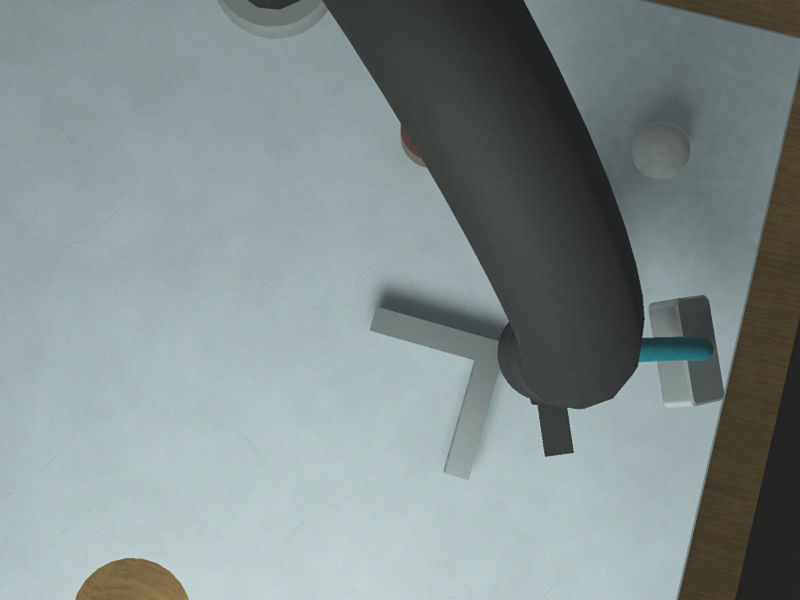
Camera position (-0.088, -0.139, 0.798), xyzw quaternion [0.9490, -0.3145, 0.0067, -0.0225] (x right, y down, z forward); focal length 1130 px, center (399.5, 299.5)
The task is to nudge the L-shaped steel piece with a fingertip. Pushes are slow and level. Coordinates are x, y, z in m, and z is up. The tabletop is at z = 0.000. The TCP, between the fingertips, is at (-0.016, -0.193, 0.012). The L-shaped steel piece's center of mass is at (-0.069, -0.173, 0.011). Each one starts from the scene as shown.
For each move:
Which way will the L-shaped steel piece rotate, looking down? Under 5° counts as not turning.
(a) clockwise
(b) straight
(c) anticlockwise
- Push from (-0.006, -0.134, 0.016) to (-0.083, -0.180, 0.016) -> b
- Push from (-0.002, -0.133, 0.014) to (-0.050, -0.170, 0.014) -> a
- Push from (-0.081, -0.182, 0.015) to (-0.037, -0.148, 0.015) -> b
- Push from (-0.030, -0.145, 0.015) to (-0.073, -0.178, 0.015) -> b
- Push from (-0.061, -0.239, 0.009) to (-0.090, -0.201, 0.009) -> a
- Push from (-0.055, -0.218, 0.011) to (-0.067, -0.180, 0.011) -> b
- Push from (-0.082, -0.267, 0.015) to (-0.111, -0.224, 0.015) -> a
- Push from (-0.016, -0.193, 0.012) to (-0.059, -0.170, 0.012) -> c
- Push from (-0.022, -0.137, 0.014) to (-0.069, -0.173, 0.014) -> b
